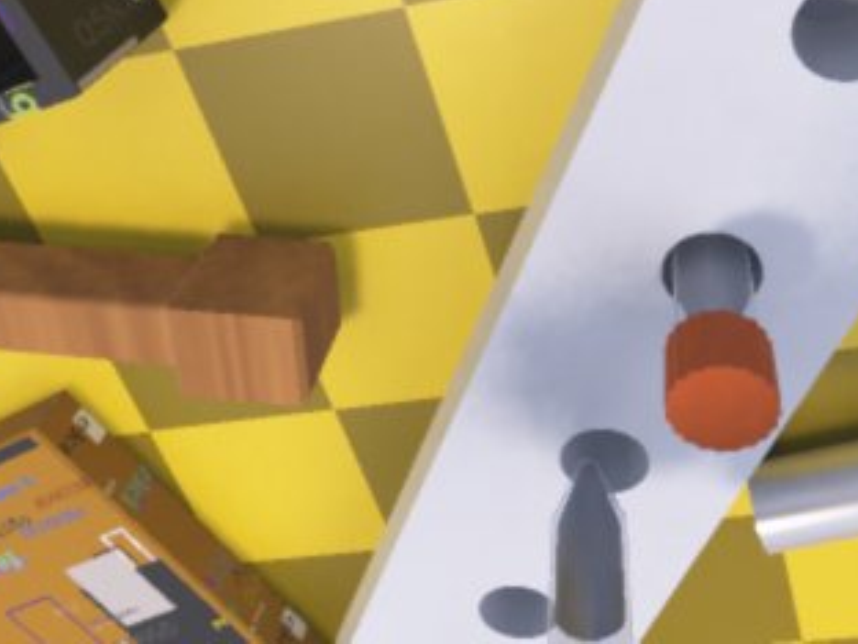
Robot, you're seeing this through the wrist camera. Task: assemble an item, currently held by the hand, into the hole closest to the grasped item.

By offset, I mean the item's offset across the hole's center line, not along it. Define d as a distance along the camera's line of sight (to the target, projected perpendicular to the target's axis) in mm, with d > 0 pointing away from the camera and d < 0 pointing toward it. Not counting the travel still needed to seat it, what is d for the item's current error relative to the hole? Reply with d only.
-2.5
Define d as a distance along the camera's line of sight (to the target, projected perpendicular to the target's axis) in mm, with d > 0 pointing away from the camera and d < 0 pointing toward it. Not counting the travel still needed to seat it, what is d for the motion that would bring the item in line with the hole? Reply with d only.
2.5
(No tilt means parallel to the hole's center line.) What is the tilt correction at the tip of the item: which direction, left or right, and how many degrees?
Right, 5°
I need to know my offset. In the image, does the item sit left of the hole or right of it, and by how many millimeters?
Left of it, 2.2 mm
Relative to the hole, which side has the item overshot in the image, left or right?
Left
